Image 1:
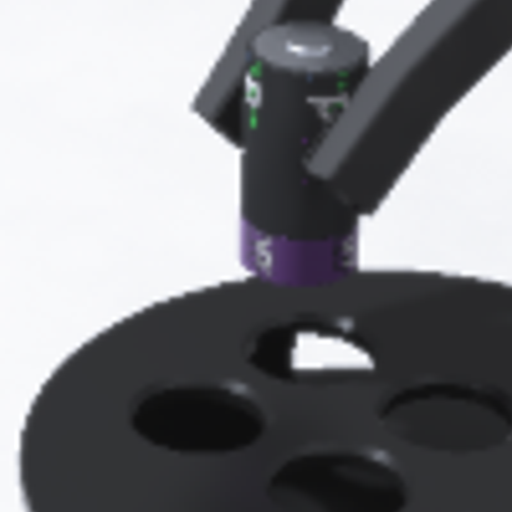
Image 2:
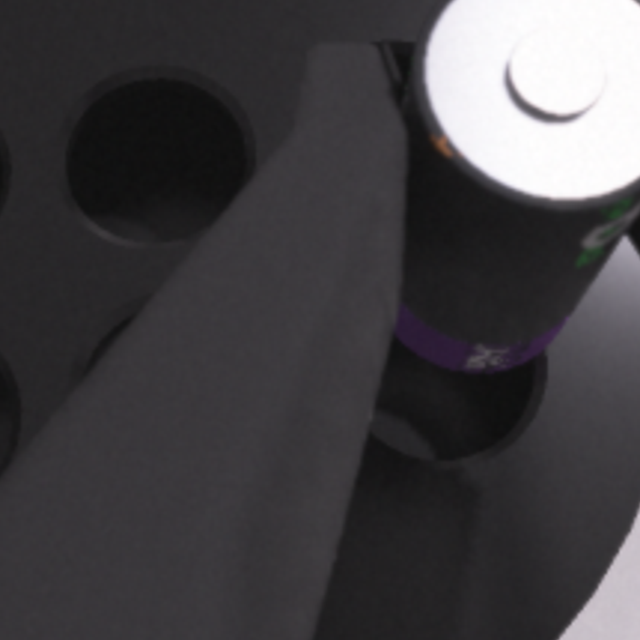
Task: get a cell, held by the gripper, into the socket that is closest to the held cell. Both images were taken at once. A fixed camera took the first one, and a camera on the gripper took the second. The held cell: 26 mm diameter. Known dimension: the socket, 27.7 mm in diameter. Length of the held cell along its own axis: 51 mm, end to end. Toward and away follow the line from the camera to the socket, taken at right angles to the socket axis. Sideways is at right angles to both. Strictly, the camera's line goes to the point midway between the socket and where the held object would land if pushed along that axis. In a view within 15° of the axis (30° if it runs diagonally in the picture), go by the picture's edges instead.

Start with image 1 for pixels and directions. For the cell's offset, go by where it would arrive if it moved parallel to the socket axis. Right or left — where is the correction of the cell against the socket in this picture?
Right
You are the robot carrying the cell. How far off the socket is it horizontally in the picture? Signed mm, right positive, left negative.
-4.2 mm
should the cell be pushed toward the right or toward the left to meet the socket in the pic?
toward the right
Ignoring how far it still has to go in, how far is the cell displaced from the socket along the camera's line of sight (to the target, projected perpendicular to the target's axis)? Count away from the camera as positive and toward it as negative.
-2.3 mm
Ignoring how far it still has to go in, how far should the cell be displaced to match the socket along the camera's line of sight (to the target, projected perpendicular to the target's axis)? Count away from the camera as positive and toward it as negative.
+2.3 mm
